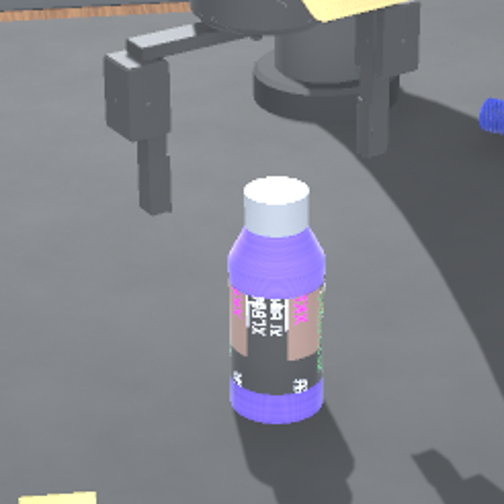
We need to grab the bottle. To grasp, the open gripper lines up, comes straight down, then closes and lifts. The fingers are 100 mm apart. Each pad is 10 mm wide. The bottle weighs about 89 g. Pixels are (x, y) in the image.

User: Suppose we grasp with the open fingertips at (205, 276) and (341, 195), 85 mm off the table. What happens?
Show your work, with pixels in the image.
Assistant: Way in: clear.
The fingers overlap it by 21 mm from their tips.
Width at the pads: 30 mm
Once gripped, the pads press on it about 25° from head-on.
Weight: about 89 g
Center of mass: (276, 310), 0 mm horizontally from the middle of where it's gripped
The pads can hold that.
Answer: It's held firmly, and lifts cleanly.
